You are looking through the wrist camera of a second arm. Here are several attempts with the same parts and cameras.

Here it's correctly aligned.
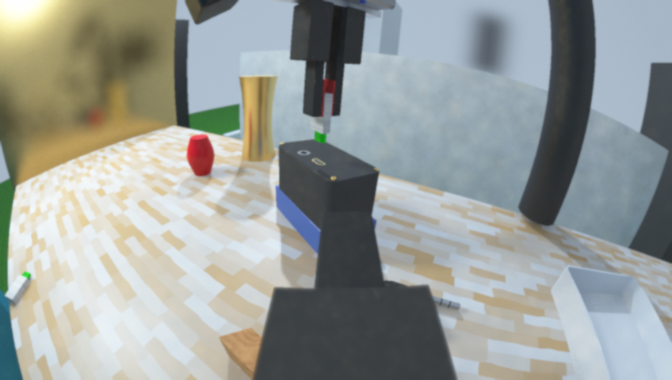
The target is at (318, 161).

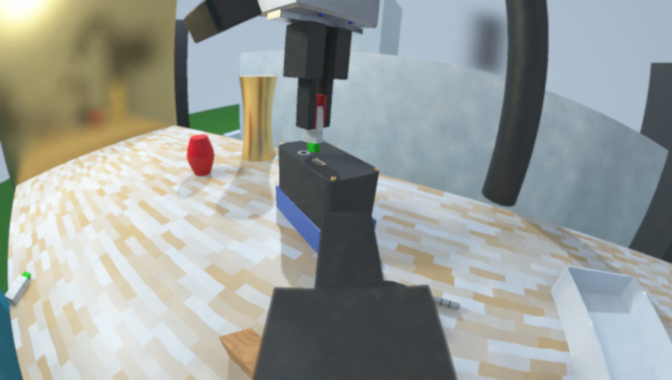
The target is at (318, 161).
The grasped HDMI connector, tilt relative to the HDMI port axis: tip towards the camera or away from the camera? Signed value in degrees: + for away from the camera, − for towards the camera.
-6
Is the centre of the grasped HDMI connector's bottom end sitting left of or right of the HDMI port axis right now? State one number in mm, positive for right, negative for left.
-5.4
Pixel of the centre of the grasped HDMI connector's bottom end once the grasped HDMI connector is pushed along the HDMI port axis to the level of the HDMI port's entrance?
(312, 156)
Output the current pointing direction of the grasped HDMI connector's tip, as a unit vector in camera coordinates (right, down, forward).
[-0.01, 0.94, 0.35]

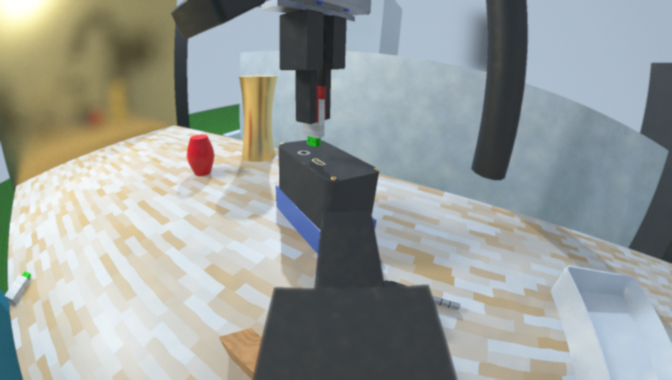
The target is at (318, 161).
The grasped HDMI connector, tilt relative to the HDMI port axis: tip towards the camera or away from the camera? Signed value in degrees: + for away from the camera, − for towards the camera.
+2
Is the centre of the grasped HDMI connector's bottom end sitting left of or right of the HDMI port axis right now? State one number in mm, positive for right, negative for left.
-5.2
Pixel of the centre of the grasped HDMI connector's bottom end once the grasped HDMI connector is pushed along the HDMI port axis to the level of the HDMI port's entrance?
(312, 158)
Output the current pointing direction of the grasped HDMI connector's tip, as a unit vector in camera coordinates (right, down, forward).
[-0.03, 0.88, 0.47]

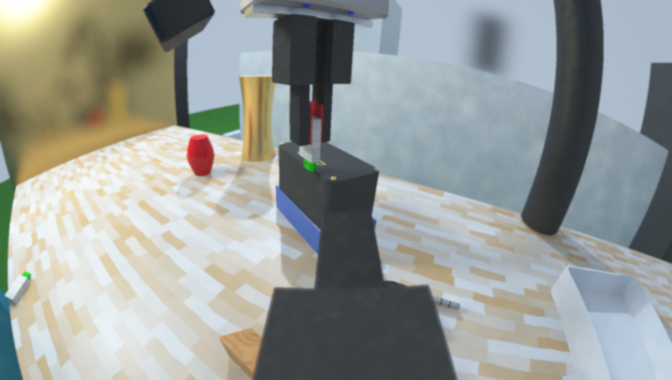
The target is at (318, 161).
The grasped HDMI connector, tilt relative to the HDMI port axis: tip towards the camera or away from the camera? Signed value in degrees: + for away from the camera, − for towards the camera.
+1
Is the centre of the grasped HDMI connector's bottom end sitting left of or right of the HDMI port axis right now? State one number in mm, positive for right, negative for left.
-7.1
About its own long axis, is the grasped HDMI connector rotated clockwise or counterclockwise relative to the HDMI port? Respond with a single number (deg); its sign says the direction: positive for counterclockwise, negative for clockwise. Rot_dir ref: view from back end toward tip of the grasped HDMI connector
+1
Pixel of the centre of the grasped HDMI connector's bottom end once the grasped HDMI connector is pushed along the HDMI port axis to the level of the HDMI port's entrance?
(309, 171)
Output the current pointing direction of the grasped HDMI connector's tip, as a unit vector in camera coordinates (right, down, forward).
[-0.05, 0.89, 0.46]

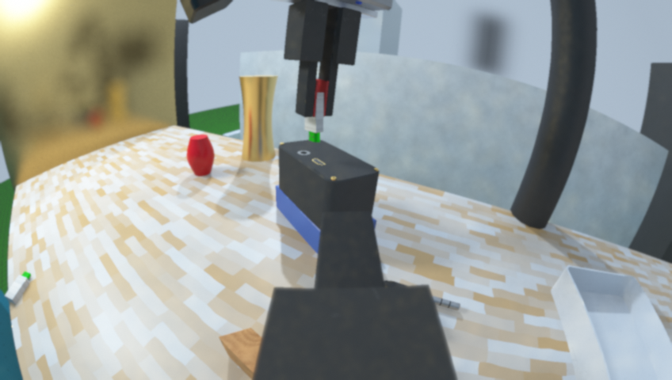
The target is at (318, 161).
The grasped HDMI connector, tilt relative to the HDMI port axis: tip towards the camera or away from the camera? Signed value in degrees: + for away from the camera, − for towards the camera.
-4
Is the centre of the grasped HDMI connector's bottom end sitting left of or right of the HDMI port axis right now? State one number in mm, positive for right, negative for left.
-4.8
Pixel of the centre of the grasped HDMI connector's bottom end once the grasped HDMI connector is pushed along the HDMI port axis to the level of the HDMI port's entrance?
(312, 161)
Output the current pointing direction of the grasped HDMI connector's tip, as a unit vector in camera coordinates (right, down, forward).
[-0.02, 0.92, 0.38]

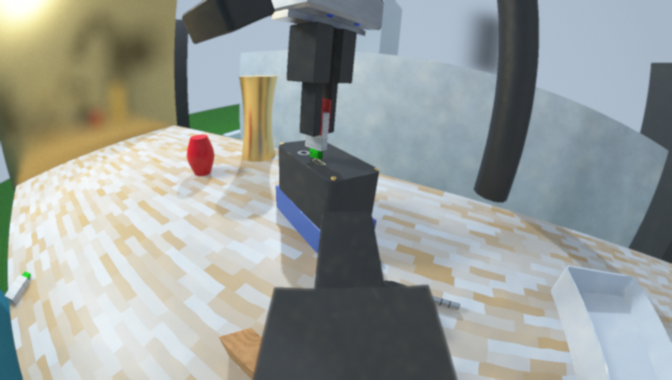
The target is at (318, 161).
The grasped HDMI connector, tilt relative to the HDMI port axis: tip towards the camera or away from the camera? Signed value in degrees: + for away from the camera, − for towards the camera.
0
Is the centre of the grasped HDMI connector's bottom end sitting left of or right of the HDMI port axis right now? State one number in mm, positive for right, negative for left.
-2.8
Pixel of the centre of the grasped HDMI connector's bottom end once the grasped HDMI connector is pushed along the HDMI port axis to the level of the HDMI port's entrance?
(315, 159)
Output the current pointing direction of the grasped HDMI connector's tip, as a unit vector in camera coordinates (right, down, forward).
[-0.08, 0.89, 0.44]

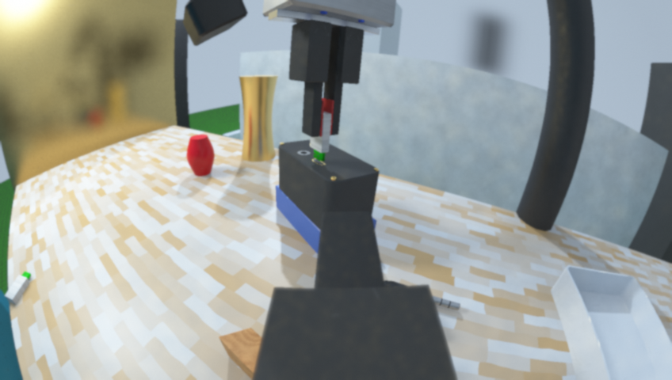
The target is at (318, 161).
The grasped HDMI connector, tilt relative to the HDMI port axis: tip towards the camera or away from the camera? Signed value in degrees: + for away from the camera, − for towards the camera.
0
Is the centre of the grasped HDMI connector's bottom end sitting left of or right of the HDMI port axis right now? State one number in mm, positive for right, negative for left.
+0.1
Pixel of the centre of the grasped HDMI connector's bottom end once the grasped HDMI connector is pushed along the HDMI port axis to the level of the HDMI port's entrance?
(318, 161)
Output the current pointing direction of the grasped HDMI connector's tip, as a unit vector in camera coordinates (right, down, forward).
[-0.08, 0.89, 0.44]

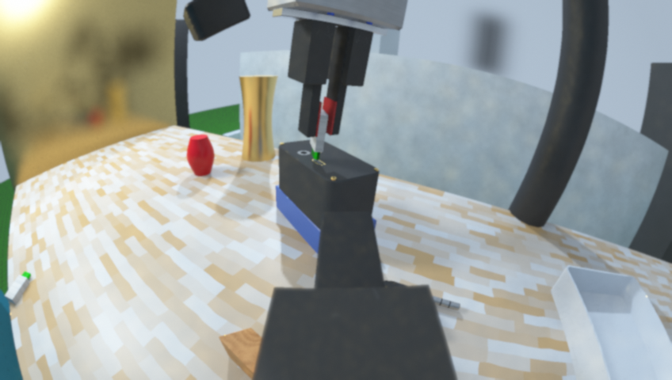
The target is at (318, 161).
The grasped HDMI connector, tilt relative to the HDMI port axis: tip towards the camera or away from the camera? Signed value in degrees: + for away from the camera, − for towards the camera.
+6
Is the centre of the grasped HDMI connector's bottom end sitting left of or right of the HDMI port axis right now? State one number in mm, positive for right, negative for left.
-3.0
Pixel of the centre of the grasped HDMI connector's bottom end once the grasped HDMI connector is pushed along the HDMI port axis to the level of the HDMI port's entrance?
(314, 160)
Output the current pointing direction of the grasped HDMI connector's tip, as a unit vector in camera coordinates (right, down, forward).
[-0.16, 0.84, 0.52]
